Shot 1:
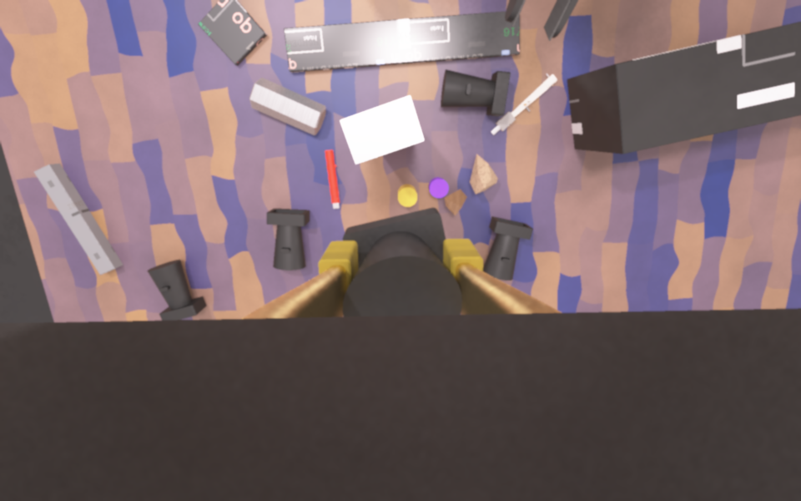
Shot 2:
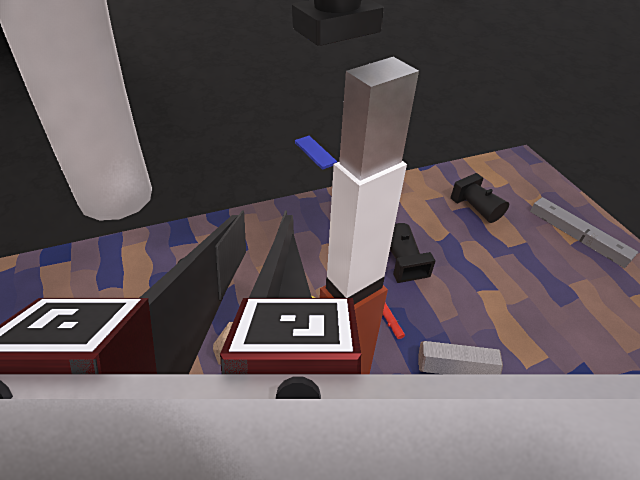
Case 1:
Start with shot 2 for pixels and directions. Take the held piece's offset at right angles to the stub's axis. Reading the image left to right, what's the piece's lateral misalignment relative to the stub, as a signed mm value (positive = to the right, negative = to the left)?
-19 mm
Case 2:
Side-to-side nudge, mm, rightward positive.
19 mm
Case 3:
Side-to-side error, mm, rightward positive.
-19 mm
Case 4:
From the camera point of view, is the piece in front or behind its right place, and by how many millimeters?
Behind, 34 mm
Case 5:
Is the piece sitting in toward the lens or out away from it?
out
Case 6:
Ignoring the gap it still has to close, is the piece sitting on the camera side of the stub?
No
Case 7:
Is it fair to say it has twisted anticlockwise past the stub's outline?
No
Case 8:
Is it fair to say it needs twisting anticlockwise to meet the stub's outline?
Yes
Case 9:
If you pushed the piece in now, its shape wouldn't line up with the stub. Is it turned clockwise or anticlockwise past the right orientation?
It's turned clockwise past it.
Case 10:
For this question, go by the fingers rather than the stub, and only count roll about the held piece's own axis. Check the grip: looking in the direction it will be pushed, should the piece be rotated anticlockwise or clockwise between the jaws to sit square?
It should be rotated clockwise between the jaws.
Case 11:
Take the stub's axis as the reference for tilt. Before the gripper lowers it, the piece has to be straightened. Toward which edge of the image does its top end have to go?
Right
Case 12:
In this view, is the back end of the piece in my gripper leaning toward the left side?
Yes
